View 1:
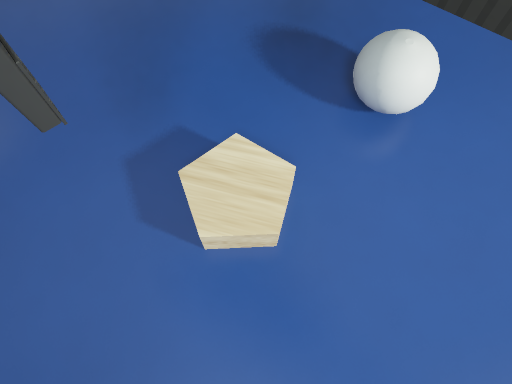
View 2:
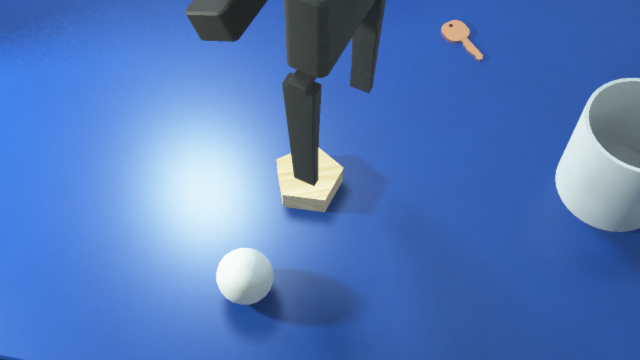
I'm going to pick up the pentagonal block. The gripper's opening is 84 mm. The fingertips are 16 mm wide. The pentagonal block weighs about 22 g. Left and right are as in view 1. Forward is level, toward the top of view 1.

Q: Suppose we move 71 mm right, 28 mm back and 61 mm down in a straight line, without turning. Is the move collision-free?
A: Yes
